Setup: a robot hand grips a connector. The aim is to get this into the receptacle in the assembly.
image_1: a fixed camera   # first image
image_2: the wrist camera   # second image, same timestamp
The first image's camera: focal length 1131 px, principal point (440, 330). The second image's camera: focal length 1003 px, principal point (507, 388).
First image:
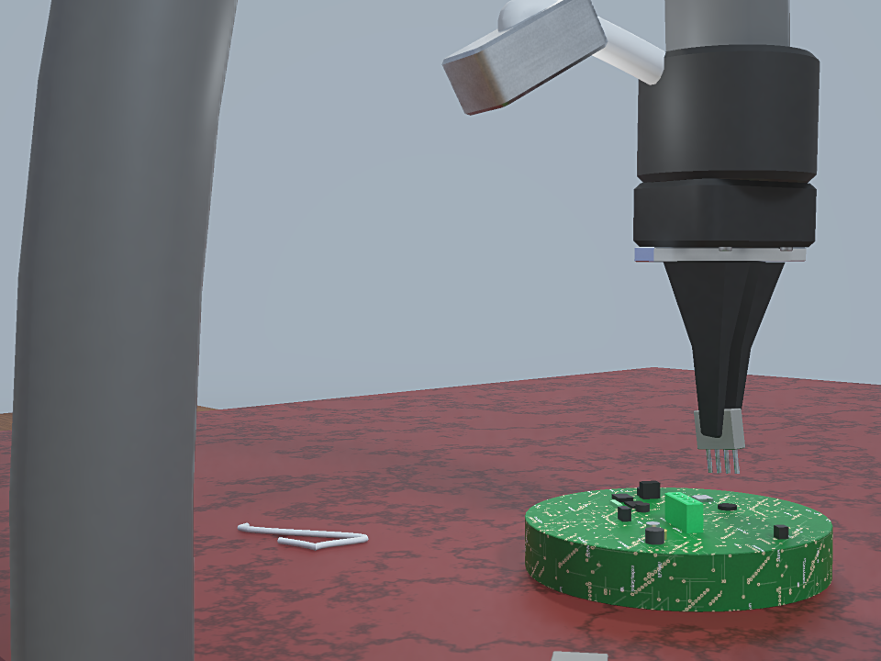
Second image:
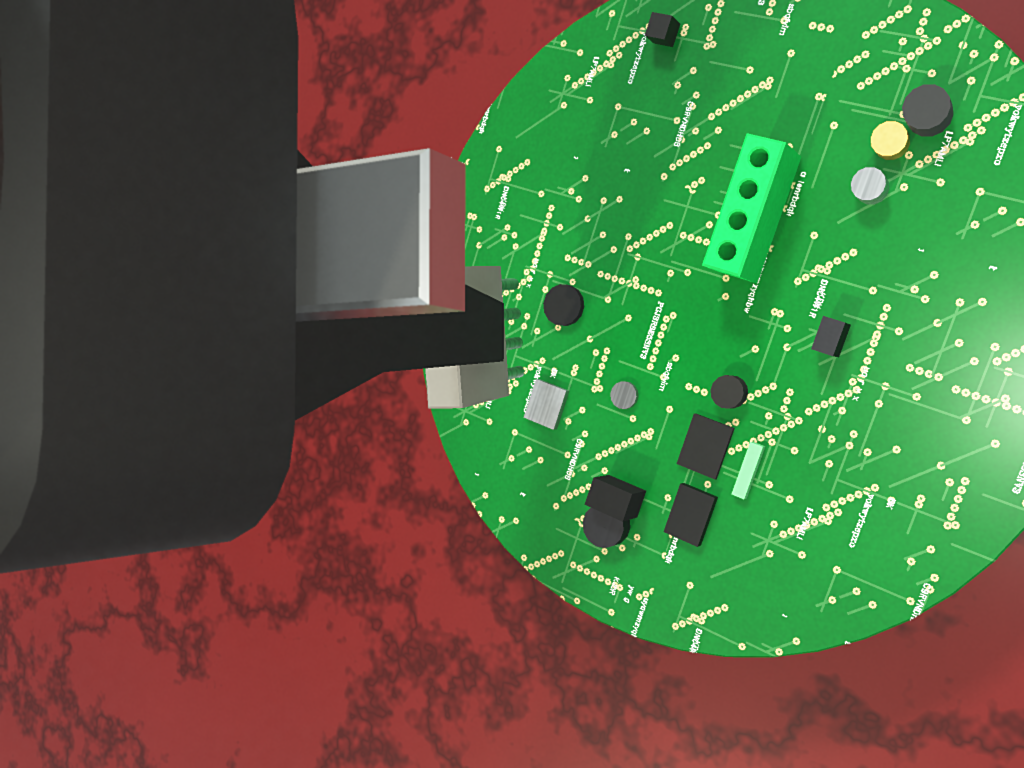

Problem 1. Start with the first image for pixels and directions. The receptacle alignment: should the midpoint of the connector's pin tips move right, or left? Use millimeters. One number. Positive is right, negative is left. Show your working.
Tip at (723, 473), receptacle at (683, 497)
Gap along the axis ≈ 2.7 mm
Pushed straight in, it lands at (723, 479)
Its miss has a component of 40.1 px right
Scale that way ≈ 2.57 px/mm
Offset = 40.1 / 2.57 = 15.6 mm
Final answer: -15.6

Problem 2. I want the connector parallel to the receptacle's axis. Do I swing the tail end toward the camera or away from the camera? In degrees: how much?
Toward, 4°

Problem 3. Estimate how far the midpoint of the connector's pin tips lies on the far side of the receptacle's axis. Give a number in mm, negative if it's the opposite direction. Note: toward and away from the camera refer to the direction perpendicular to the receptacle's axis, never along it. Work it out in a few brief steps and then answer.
The first image: tip at (723, 473), receptacle at (683, 497)
The second image: tip at (516, 328), receptacle at (742, 204)
Let g be the gap along the axis, d the offset away from the first image's camera, and s the offset to the right in the first image
s ≈ 15.6 mm
In the first image it looks 10.6 mm out along the axis: 0.98 g + 0.2 d = 10.6
In the second image it looks 37.4 mm across the axis (down is positive): 0.99 d - 0.15 s = 37.4
Solving: g = 2.6 mm, d = 40.1 mm
Final answer: +40.1

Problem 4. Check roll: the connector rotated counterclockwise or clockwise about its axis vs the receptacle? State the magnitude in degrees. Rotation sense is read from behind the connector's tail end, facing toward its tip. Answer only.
Counterclockwise, 20°

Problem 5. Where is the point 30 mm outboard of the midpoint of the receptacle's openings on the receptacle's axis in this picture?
(683, 419)

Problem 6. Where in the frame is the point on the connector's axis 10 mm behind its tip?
(721, 449)

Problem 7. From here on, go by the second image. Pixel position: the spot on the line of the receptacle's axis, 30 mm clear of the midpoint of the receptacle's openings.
(679, 166)

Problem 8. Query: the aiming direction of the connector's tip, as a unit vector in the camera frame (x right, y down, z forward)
[0.45, -0.11, 0.88]

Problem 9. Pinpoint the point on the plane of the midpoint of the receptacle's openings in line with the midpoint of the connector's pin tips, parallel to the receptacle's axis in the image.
(524, 328)

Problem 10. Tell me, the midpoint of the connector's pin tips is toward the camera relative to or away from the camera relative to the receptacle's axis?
Away

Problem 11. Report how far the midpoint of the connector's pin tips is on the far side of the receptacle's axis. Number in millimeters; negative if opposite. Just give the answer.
+31.3
